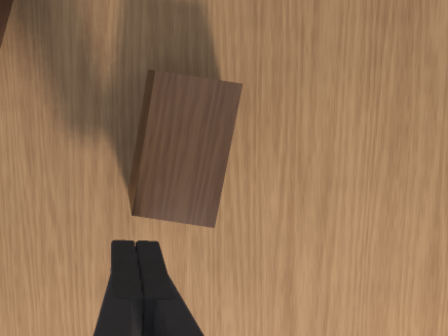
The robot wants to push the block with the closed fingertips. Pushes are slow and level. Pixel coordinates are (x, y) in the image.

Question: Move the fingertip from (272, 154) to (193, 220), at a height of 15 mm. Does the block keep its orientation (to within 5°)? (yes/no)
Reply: no
